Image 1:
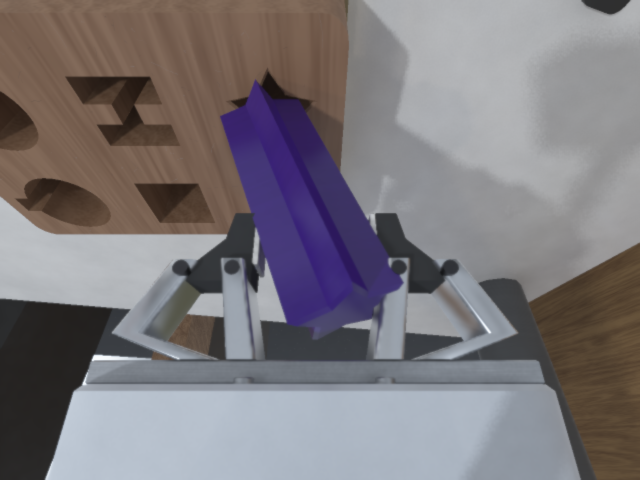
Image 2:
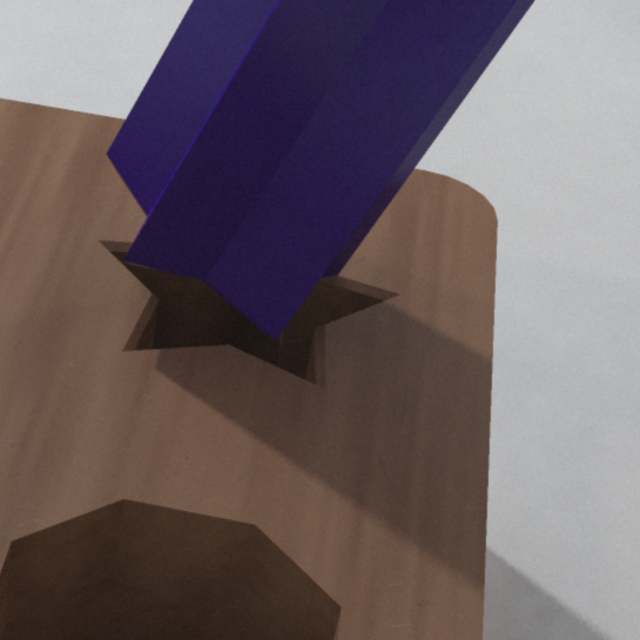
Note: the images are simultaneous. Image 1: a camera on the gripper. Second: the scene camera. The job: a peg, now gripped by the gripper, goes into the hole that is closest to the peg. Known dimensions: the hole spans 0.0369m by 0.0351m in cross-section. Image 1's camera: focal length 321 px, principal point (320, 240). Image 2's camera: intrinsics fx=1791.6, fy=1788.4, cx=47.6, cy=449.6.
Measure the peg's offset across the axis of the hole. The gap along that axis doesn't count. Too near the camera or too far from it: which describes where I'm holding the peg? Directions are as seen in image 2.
Too far from it.

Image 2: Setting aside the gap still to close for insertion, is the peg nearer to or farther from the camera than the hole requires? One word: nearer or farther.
farther

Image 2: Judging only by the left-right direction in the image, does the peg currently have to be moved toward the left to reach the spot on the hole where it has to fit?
No

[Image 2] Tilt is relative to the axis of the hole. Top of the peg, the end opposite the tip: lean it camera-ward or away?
Away

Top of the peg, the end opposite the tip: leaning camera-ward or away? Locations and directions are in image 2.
Camera-ward

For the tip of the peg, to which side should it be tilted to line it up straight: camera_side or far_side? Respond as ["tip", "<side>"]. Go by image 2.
["tip", "camera_side"]

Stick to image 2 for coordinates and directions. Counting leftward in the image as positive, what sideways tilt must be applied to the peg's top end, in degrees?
20.4°

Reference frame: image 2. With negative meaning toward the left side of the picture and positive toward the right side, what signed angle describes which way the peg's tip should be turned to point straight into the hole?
+20.4°
